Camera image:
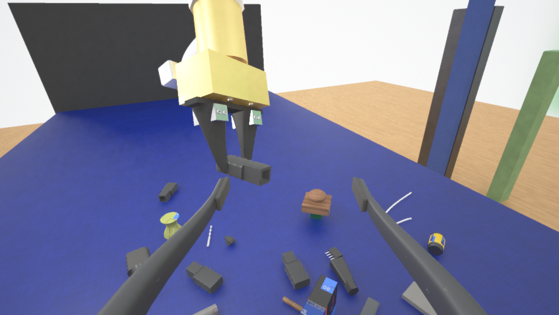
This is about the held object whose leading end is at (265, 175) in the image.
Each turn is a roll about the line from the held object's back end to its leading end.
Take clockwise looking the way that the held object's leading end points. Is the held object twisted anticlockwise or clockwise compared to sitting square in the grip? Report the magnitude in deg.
7.4° clockwise

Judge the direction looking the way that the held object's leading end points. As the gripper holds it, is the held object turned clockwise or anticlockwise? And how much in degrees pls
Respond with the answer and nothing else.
7.4° clockwise

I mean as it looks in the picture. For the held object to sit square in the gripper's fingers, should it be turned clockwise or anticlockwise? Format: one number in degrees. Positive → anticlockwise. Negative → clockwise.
-7.4
